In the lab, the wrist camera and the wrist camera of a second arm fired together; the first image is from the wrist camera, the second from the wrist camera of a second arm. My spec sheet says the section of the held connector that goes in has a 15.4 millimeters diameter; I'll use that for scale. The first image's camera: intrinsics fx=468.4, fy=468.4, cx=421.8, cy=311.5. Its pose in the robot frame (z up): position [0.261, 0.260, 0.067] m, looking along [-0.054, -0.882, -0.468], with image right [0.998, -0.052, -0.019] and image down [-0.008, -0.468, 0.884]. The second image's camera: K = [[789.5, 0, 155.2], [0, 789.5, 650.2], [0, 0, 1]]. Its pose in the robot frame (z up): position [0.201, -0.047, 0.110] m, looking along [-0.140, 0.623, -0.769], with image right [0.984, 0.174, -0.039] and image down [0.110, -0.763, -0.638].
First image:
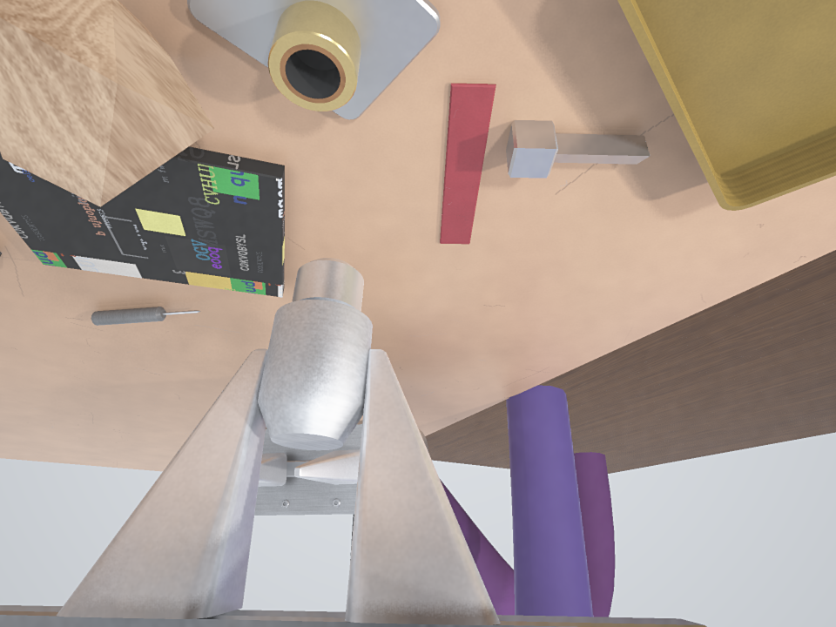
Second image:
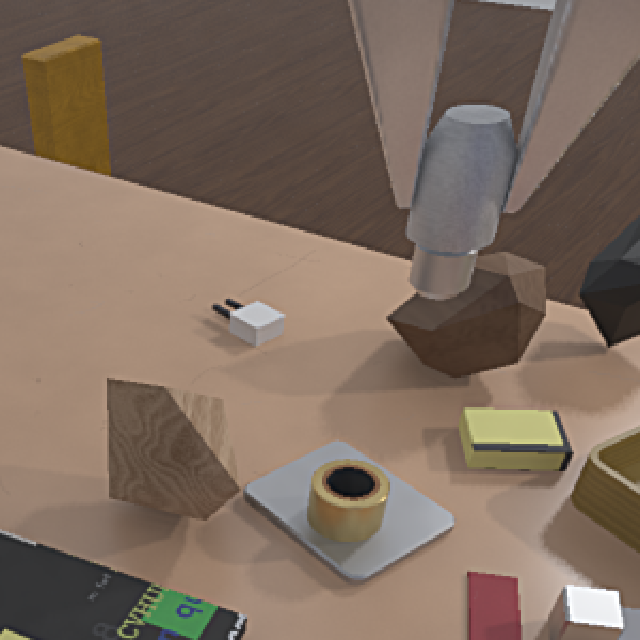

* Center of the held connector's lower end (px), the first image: (332, 271)
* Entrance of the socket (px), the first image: (313, 75)
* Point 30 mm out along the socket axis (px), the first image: (298, 147)
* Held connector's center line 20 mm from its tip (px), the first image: (320, 348)
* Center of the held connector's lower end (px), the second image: (437, 289)
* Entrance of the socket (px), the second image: (350, 482)
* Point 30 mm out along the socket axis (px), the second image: (365, 403)
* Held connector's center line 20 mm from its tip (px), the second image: (455, 208)
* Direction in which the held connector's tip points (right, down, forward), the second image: [0.04, 0.65, 0.76]
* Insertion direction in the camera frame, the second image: [0.04, 0.64, 0.77]
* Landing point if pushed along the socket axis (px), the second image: (389, 491)
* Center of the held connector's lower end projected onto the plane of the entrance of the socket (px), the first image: (356, 83)

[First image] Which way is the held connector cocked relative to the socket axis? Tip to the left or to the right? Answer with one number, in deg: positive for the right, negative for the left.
0.7
